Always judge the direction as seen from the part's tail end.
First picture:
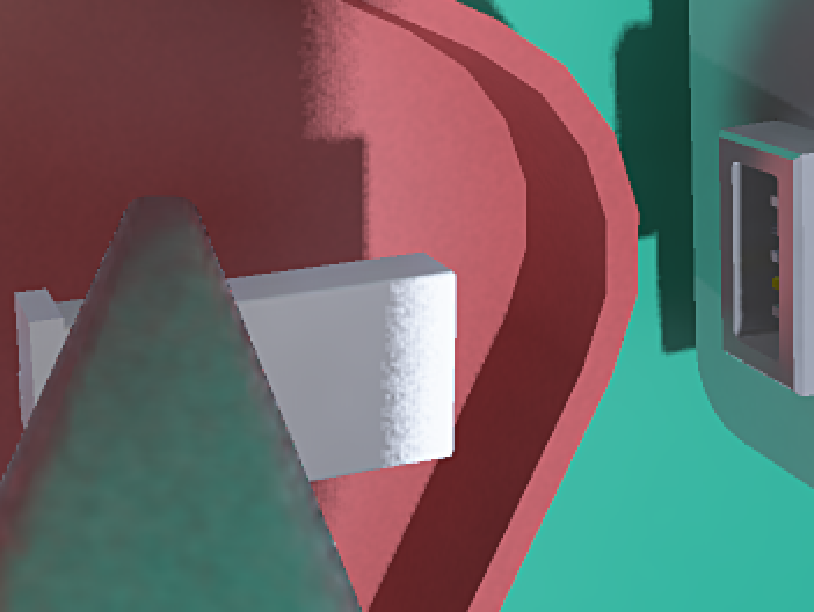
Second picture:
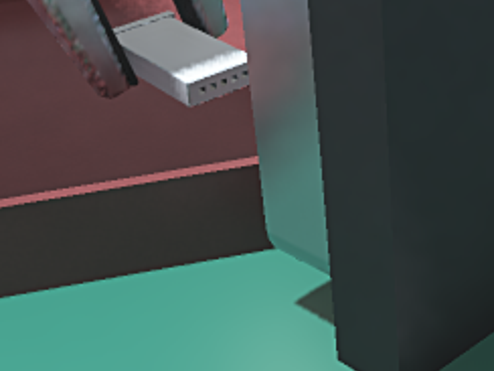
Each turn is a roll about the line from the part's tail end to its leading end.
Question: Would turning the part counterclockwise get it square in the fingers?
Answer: No

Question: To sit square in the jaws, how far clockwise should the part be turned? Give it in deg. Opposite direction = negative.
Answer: 11.1
